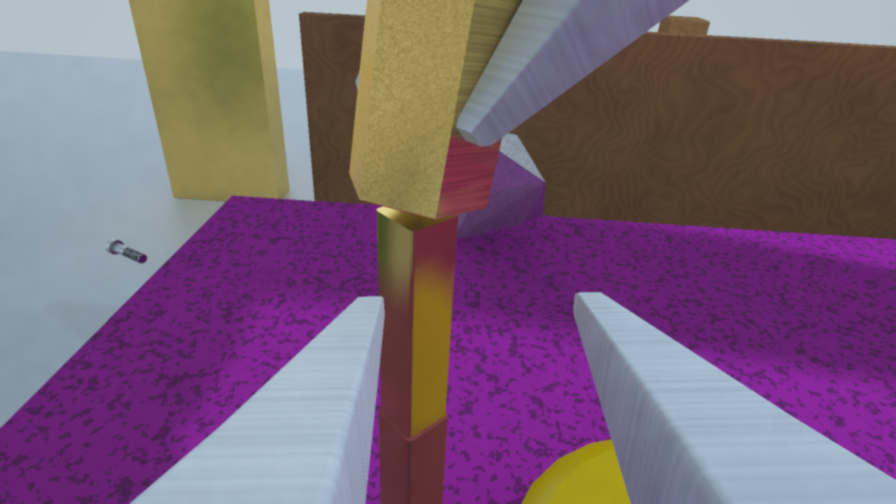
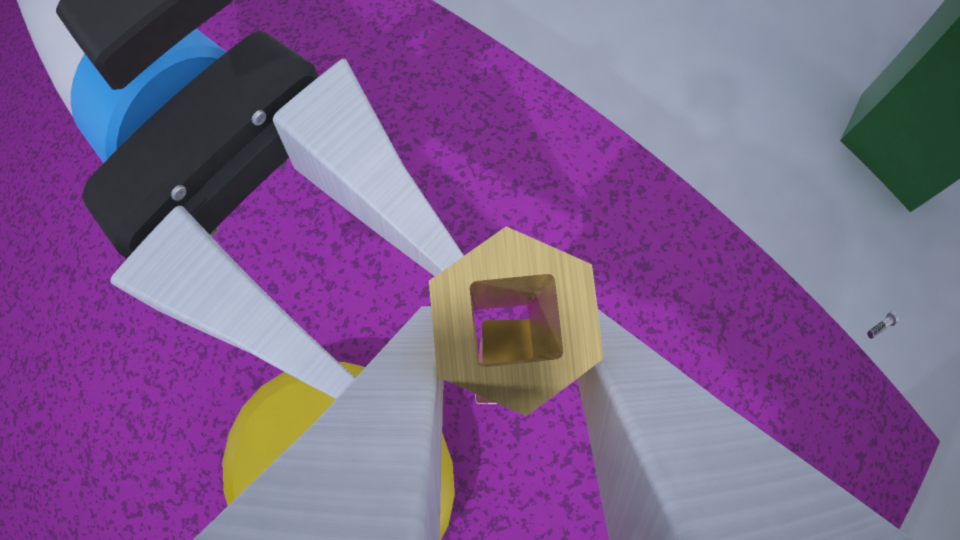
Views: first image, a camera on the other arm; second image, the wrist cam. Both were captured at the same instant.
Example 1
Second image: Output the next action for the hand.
Swing the grasped hex adapter's rear end 9° toward the top of the picture, pivoting on its lower end. Roll it 4° clockwise, as seen from its rear end. Move the grasped hex adapter 1 mm to the right and 1 mm toward the bottom of the picture. Then guide it straight on.
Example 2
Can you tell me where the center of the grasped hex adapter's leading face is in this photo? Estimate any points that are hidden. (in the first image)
(416, 191)
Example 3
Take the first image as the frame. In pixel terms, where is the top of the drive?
(417, 212)
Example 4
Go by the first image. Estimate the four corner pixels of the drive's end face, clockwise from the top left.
(374, 209), (421, 194), (460, 215), (412, 232)
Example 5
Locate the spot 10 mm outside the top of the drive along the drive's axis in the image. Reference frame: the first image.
(418, 167)
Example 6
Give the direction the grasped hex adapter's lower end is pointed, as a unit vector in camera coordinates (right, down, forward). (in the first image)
[-0.17, 0.89, 0.42]
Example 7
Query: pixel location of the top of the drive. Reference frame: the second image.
(507, 344)
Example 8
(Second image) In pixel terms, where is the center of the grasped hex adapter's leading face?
(503, 334)
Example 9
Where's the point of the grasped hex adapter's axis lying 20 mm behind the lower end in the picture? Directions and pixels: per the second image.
(507, 329)
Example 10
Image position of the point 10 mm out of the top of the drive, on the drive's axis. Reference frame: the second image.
(510, 336)
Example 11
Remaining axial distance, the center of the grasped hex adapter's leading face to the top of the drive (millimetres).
6 mm
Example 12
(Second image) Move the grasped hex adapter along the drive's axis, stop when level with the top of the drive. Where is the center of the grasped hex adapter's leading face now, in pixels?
(502, 338)
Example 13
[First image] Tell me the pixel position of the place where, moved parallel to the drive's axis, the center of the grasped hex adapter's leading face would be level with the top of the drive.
(416, 216)
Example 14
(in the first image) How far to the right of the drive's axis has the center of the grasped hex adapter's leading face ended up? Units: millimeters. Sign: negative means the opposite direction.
0
